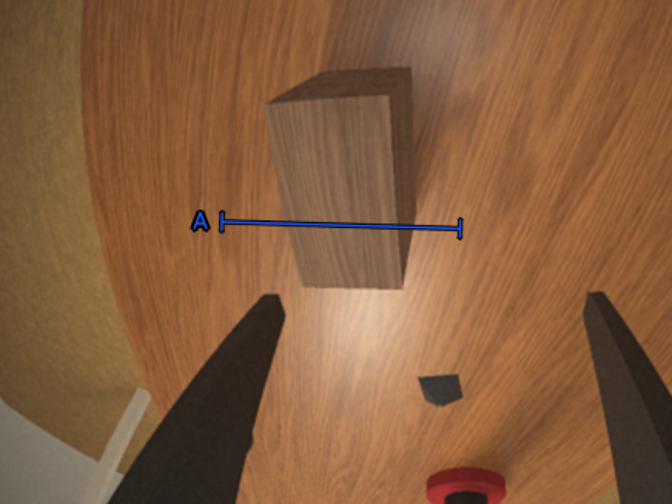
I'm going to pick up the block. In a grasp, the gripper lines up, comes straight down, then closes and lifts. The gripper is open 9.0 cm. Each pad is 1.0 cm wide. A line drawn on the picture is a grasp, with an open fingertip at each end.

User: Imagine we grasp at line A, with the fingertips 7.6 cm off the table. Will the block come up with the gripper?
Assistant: No
